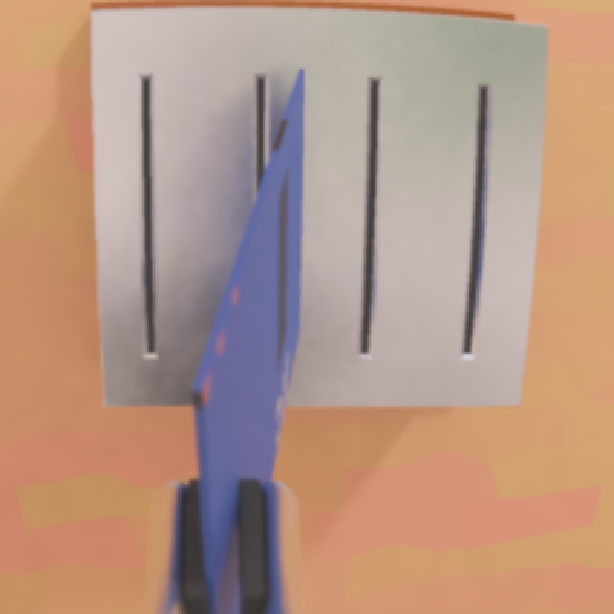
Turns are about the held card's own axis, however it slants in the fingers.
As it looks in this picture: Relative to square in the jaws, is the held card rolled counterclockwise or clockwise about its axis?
counterclockwise
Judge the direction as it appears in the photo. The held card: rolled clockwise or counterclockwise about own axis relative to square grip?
counterclockwise
